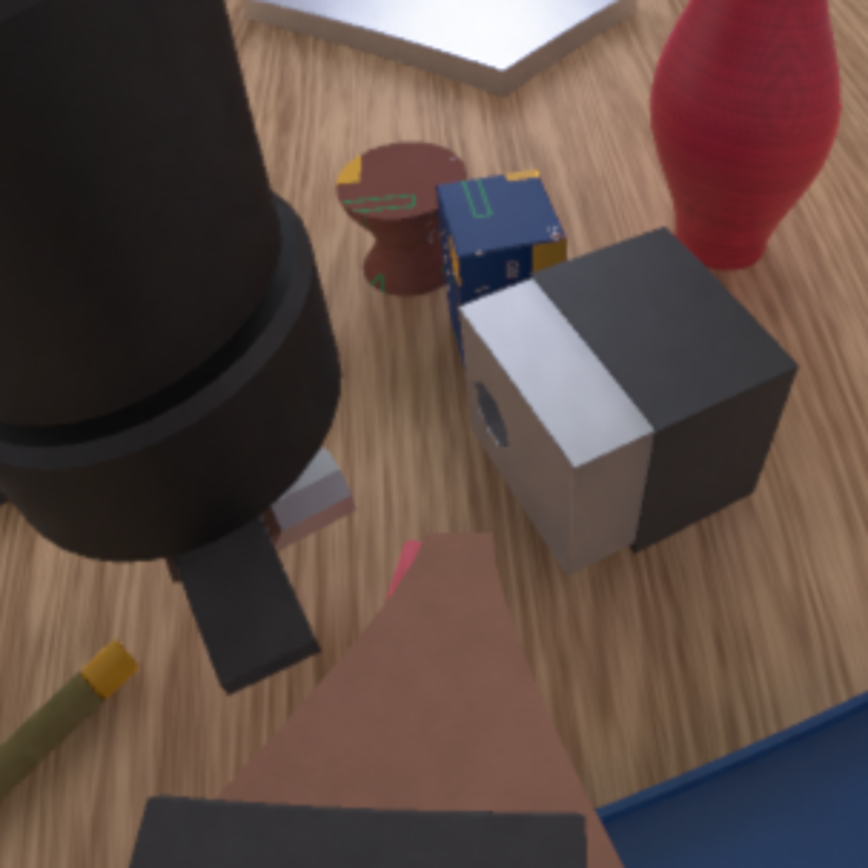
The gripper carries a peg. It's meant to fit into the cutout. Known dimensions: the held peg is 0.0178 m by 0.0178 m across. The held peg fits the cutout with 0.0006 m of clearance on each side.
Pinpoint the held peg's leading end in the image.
(340, 478)
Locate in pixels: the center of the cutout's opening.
(490, 415)
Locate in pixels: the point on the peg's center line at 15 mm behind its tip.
(289, 504)
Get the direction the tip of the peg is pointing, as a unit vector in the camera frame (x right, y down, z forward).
[0.84, -0.46, 0.28]
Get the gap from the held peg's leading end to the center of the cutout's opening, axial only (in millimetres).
44 mm
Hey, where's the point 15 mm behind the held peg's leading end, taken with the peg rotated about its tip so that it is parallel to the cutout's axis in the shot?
(288, 502)
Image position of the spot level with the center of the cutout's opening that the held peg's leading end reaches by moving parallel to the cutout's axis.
(488, 412)
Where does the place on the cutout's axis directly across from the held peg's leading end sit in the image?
(341, 481)
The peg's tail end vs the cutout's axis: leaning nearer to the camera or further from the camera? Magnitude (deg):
Nearer, 2°
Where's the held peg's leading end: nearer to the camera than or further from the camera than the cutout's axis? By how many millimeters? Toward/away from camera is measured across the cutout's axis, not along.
Hard to tell from this view: probably between 4 mm nearer and 10 mm further. A closer look or another angle would help.
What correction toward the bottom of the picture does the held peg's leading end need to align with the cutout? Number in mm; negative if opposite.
1
